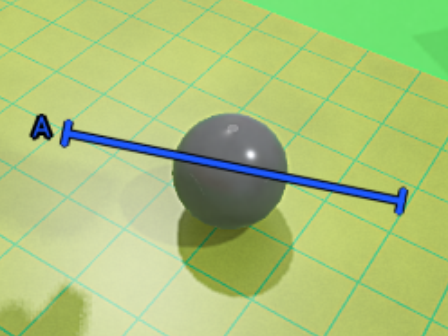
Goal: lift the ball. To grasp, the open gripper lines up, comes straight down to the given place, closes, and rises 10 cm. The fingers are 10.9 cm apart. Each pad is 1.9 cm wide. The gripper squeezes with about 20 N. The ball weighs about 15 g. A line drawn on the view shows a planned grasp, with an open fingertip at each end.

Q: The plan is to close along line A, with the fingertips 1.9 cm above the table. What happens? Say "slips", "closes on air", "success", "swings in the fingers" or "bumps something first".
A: success
